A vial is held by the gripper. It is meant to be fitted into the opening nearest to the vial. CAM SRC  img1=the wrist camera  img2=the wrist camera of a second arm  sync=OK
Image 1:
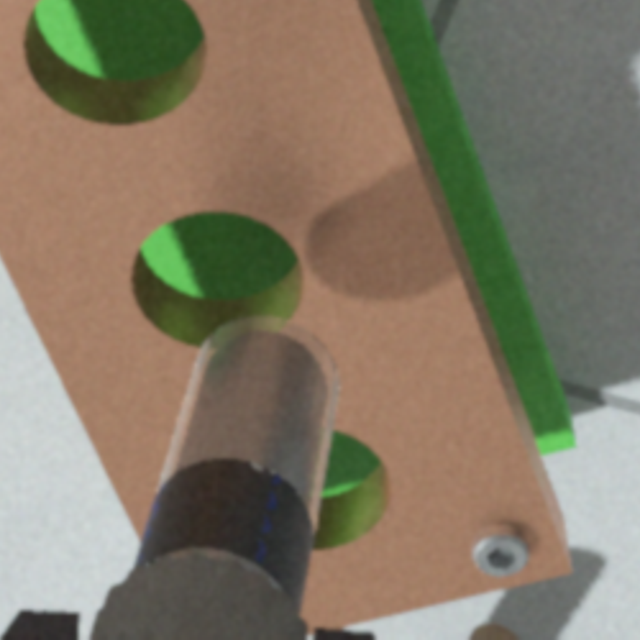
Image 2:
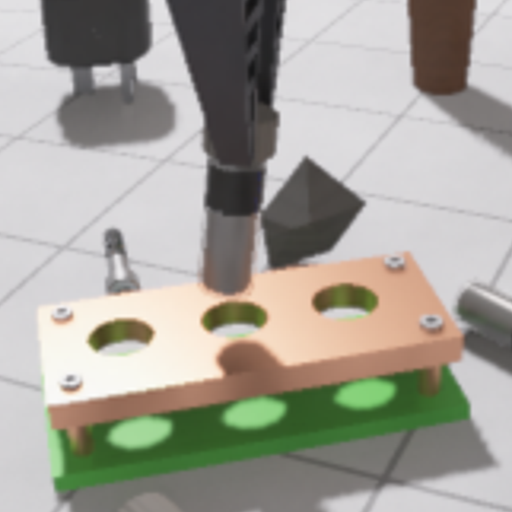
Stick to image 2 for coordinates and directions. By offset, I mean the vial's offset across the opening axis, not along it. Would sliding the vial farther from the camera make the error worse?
No

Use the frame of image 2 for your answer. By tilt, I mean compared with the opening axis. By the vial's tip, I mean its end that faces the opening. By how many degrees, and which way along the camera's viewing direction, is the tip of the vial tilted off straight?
5° toward the camera

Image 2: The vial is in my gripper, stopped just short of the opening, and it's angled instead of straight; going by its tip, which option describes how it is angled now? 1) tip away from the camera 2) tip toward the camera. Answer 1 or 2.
2

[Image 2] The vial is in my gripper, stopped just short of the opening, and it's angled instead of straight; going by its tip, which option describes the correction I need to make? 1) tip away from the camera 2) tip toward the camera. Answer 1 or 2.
1

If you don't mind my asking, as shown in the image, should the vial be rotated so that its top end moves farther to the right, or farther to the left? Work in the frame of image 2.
Its top end should move 9° farther to the left.

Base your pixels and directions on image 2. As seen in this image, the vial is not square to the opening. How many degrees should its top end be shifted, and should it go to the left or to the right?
9 degrees, to the left

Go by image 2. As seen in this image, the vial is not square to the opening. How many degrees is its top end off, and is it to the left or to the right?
9 degrees, to the right

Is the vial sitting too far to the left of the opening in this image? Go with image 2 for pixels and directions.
Yes

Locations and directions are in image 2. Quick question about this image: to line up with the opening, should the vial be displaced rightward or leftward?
It should be displaced rightward.

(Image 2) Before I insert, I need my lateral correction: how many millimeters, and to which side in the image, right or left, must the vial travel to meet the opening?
1.4 mm, right
